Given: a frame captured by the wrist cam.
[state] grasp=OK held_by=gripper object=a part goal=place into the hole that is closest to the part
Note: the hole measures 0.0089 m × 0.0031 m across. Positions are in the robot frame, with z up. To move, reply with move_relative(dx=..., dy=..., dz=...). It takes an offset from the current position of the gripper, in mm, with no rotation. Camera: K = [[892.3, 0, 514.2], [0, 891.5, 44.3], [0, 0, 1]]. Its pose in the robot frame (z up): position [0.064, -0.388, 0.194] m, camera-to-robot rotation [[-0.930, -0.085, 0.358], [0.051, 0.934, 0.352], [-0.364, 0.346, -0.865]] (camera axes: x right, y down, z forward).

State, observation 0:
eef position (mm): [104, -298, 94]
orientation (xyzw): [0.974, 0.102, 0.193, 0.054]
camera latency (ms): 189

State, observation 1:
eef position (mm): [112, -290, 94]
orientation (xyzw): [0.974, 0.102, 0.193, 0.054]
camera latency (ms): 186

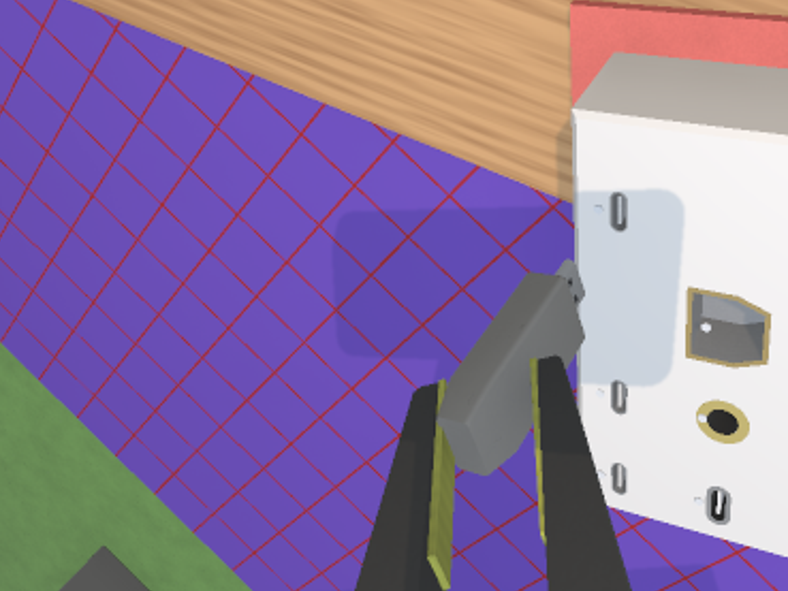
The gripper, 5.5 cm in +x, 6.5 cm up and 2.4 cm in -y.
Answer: move_relative(dx=55, dy=-24, dz=65)

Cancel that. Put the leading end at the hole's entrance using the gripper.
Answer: move_relative(dx=0, dy=5, dz=-31)

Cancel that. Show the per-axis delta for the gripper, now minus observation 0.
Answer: [8, 8, 0]
